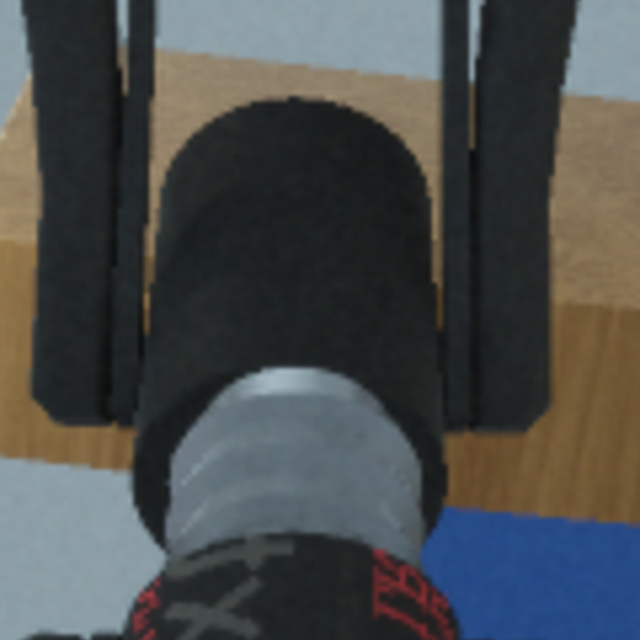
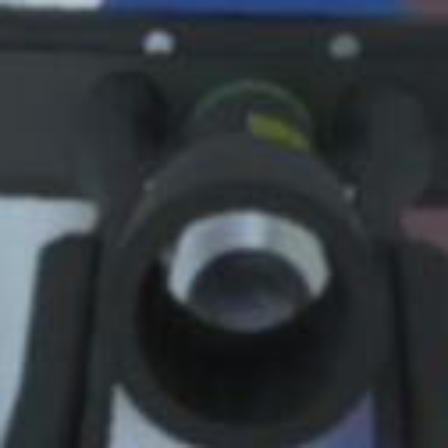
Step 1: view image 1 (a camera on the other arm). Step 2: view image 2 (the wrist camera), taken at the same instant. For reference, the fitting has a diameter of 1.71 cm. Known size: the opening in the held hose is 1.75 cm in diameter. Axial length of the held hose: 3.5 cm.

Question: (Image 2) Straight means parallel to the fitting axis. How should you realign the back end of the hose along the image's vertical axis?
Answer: Tilt it down

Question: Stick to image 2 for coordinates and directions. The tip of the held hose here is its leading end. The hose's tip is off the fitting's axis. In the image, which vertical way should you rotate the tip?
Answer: Up

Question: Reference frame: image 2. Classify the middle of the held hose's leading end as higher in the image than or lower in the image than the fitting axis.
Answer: Higher
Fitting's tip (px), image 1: (296, 439)
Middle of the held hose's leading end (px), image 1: (289, 489)
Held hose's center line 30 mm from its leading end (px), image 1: (294, 246)
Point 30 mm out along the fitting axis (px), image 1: (301, 180)
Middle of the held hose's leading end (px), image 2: (246, 245)
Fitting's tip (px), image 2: (249, 309)
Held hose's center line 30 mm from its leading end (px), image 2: (244, 308)
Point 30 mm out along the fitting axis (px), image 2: (249, 399)
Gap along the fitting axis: 3 mm
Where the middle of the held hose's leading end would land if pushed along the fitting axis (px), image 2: (246, 239)
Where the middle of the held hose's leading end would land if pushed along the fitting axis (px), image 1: (288, 514)

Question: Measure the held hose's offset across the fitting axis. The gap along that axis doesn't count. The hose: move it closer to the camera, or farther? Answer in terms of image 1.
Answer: Closer

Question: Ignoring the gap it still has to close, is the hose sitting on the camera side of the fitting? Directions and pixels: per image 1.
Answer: No
